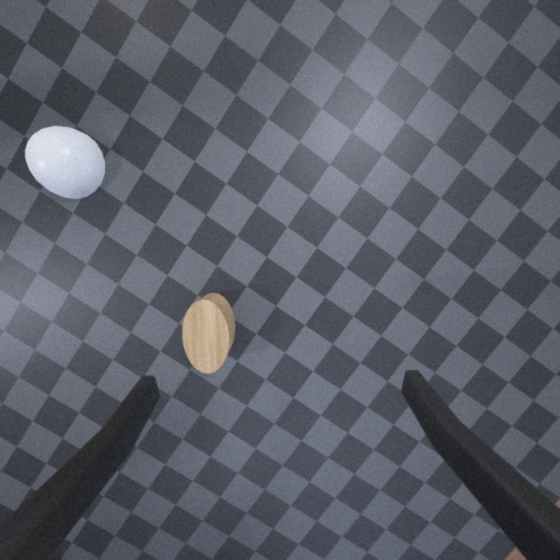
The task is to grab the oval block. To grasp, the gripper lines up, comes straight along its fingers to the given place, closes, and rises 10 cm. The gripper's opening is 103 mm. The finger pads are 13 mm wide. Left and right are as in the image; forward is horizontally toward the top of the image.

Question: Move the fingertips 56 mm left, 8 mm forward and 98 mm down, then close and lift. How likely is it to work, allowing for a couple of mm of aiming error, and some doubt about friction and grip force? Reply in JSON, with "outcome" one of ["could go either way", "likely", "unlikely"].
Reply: {"outcome": "likely"}
